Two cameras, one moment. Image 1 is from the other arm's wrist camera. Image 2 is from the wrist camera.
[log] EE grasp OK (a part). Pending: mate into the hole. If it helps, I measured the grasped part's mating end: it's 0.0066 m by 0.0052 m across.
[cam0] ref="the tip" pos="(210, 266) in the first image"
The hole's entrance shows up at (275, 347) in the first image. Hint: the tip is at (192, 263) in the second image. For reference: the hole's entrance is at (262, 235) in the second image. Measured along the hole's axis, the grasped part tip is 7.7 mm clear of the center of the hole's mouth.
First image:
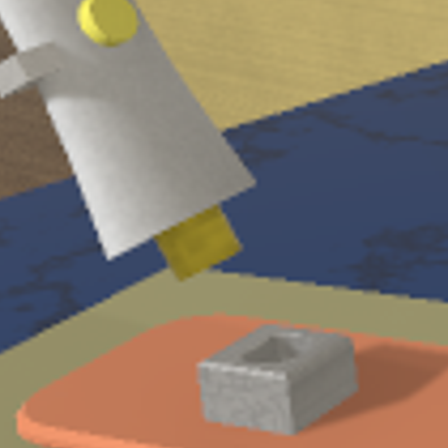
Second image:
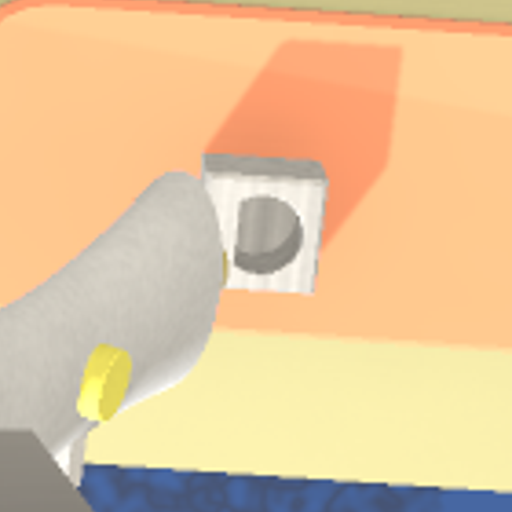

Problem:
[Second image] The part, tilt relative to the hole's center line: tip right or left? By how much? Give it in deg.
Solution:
Right, 26°
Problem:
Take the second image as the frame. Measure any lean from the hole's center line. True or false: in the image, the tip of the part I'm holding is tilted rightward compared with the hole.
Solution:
True
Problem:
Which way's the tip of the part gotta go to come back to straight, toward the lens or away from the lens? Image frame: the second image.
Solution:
Toward
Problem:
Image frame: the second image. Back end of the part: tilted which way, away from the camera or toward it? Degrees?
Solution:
Toward the camera, 9°
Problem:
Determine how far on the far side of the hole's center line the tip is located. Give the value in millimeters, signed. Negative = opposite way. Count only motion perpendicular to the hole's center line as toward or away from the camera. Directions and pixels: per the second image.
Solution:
-2.0
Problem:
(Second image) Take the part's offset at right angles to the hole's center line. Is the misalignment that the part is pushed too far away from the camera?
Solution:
No
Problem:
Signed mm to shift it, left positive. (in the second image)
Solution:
-6.1 mm
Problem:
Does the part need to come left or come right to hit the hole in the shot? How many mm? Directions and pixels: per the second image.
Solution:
Right, 6.1 mm
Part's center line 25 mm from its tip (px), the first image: (83, 33)
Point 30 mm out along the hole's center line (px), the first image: (239, 44)
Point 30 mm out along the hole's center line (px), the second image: (305, 377)
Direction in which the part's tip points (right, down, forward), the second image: [0.47, -0.26, 0.84]
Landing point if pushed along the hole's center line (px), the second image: (186, 231)
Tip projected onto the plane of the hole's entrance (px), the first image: (220, 339)
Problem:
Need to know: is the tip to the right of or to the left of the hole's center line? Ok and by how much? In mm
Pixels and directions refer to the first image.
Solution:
Left, 5.0 mm
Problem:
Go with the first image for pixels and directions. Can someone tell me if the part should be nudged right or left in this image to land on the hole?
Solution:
It should be nudged right.
